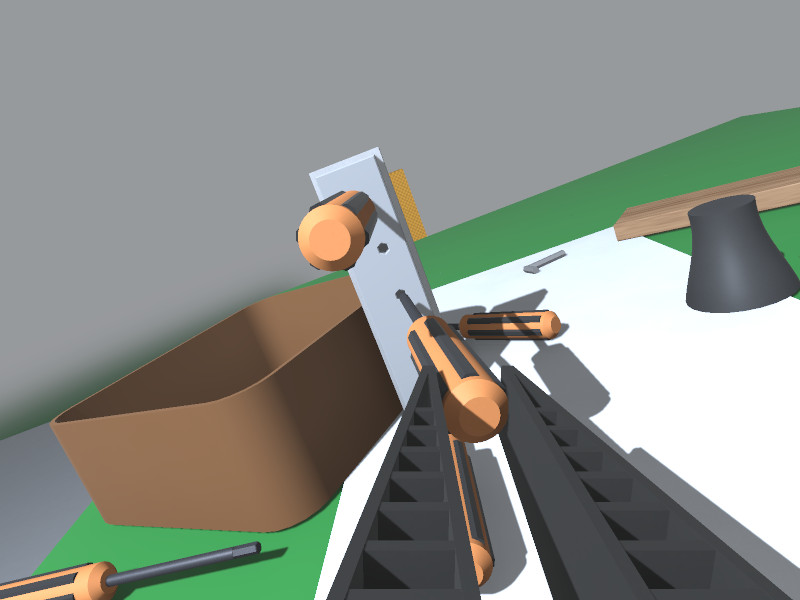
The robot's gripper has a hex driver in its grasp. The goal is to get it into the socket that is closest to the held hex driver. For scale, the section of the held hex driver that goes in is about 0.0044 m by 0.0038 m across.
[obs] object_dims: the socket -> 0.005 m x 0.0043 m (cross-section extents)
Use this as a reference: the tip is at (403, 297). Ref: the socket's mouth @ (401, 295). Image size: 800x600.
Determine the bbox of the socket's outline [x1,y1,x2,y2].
[396, 290, 406, 299]
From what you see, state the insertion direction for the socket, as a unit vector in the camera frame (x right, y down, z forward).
[0.00, -0.24, 0.97]
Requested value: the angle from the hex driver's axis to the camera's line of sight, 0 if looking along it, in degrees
13
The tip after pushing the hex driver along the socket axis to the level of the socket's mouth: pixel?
(403, 293)
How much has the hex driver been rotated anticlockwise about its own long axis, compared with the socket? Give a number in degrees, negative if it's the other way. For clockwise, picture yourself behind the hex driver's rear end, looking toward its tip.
-20
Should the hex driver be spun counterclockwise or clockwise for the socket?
Counterclockwise
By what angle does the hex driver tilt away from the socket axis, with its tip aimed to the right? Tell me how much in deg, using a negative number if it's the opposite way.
-7
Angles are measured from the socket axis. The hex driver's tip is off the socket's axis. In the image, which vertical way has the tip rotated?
Down
